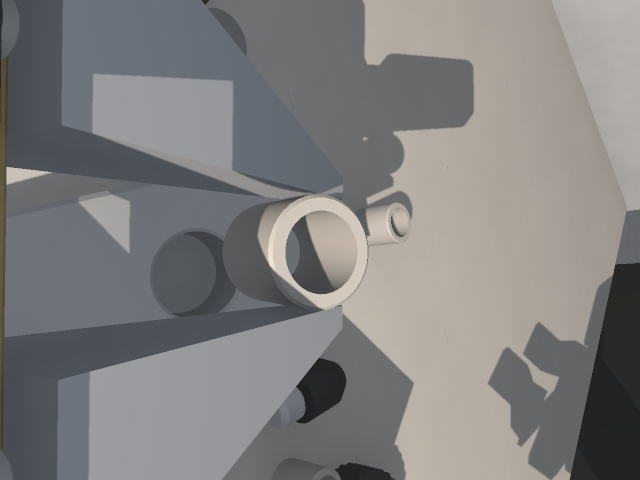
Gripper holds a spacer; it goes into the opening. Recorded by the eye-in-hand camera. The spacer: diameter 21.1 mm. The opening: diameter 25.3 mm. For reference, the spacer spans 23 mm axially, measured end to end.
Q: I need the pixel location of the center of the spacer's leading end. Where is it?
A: (268,252)
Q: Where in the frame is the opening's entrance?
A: (198,275)
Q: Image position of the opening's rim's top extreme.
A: (201,231)
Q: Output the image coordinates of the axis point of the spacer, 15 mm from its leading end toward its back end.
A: (302,252)
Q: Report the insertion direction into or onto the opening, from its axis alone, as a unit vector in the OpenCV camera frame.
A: [-0.50, 0.02, 0.86]
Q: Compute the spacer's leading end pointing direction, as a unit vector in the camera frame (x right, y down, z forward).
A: [-0.50, 0.02, 0.86]
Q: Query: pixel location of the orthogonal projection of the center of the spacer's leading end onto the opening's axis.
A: (263,283)
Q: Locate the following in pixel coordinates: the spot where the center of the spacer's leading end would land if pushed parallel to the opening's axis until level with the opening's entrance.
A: (202,252)
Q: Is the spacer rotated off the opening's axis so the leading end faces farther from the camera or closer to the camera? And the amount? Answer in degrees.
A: 0.0°
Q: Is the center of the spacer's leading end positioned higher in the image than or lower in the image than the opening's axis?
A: higher
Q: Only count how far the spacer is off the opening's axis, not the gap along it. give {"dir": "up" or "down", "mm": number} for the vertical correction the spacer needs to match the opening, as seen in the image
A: {"dir": "down", "mm": 7}
